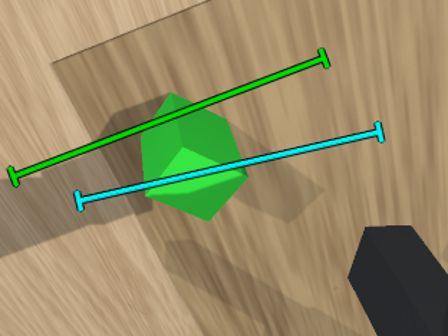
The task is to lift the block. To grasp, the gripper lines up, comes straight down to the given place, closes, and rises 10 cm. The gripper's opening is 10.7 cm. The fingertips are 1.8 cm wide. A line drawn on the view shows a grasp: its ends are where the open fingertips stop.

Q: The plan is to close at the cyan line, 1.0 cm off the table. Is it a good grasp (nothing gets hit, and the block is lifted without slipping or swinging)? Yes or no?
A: No
